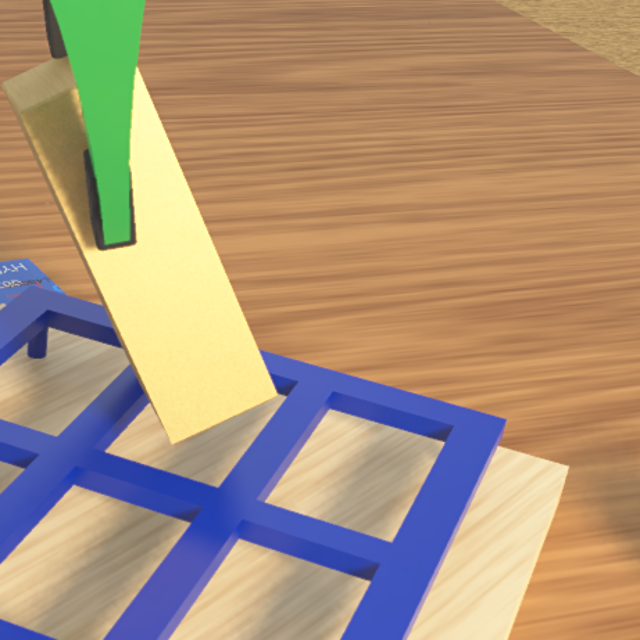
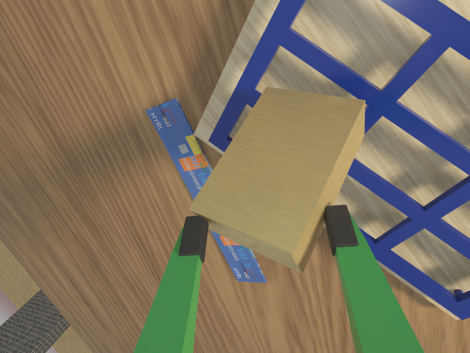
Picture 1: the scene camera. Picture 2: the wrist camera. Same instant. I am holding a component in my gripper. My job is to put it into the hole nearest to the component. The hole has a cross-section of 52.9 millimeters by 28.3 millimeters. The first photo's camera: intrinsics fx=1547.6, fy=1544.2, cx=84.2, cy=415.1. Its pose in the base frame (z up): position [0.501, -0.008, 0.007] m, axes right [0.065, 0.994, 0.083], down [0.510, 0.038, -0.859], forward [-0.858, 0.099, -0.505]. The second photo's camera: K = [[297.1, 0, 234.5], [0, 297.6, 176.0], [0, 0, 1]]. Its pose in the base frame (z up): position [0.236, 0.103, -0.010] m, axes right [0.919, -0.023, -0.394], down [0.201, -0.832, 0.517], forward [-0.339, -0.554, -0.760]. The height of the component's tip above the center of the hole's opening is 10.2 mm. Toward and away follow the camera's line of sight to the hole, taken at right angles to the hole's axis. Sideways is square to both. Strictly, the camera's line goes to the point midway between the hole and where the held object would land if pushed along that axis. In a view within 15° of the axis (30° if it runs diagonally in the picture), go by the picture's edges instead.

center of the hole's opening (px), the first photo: (200, 413)
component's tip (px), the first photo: (202, 386)
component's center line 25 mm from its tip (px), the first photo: (156, 284)
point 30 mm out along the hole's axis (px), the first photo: (217, 290)
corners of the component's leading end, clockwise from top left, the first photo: (138, 376), (226, 335), (275, 397), (175, 444)
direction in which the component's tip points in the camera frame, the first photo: [0.41, 0.85, 0.34]
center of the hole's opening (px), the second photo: (306, 98)
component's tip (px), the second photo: (314, 109)
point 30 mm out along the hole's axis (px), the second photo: (292, 120)
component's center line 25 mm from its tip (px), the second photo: (293, 149)
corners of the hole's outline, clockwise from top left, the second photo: (279, 44), (368, 106), (331, 146), (252, 91)
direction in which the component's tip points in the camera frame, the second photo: [0.49, -0.80, 0.34]
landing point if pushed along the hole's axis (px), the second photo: (318, 102)
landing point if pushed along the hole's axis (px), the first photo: (196, 427)

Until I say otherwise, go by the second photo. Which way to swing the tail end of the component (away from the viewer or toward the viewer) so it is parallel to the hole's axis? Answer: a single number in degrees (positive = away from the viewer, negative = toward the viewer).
-30

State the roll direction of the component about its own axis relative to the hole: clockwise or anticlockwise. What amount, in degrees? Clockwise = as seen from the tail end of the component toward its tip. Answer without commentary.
34° anticlockwise
